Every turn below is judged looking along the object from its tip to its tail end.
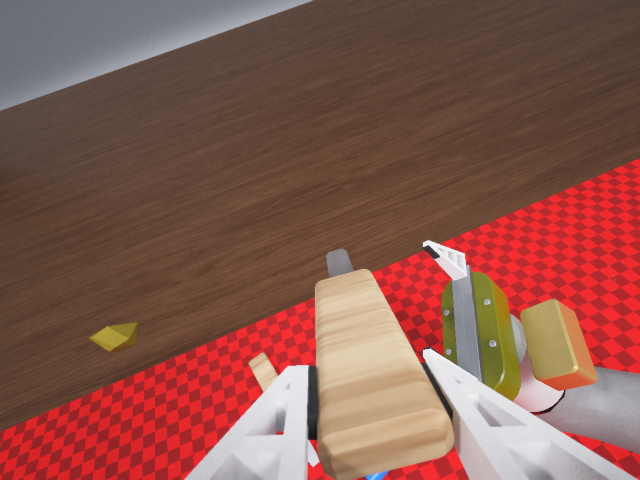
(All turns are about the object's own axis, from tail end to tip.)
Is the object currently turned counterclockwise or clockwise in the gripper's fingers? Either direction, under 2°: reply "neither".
Clockwise
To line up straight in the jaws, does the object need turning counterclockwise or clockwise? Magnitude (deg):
Counterclockwise, 14°
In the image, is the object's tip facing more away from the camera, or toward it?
Away
